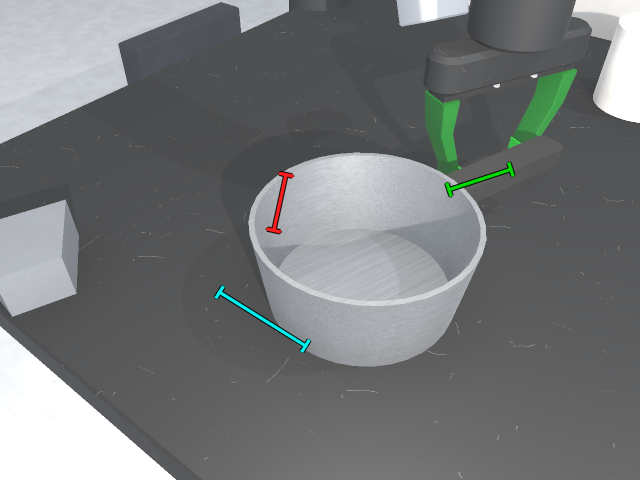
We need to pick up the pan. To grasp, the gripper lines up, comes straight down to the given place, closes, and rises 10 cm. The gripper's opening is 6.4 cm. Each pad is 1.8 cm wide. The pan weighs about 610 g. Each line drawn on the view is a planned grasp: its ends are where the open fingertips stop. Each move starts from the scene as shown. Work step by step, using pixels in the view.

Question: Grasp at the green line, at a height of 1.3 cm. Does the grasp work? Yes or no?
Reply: Open fingertips: (448, 189) and (510, 169)
Way in: clear.
Between the pads: nothing. They close 1.5 cm to the side of it.
Answer: No

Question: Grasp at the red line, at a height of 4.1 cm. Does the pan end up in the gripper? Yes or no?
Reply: Open fingertips: (273, 230) and (286, 174)
Way in: a finger hits the pan at (260, 202).
Answer: No
